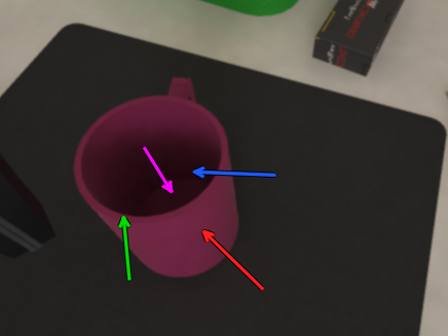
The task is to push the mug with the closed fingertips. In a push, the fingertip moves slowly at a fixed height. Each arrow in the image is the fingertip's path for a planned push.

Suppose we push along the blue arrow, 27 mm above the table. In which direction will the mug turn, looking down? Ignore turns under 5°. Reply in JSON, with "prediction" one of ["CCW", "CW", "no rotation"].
{"prediction": "CCW"}
